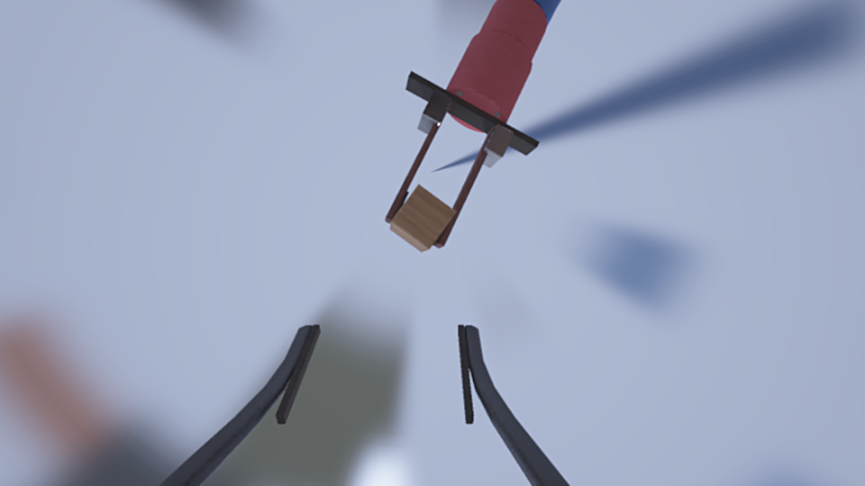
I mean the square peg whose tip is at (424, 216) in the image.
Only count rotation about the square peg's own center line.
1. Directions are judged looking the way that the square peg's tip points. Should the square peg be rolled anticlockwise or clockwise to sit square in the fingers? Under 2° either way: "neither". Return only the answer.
clockwise
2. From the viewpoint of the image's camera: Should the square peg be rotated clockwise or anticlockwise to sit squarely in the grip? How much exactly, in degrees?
anticlockwise, 9°
